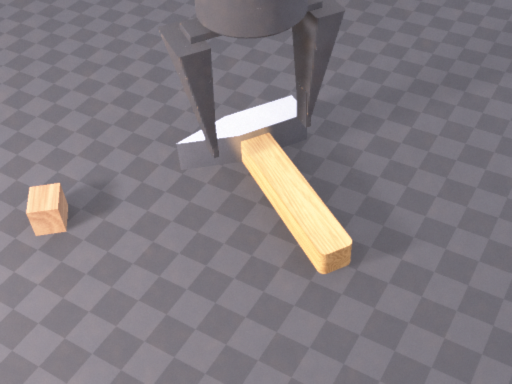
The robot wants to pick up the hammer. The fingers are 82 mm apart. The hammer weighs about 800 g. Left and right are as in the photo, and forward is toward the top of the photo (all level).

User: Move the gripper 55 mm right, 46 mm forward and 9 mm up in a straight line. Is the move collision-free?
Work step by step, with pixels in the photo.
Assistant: Path of the gripper's tip: [259, 136] to [318, 94]
Height above the table: 38 mm to 46 mm
Nothing is in the way.
Answer: Yes
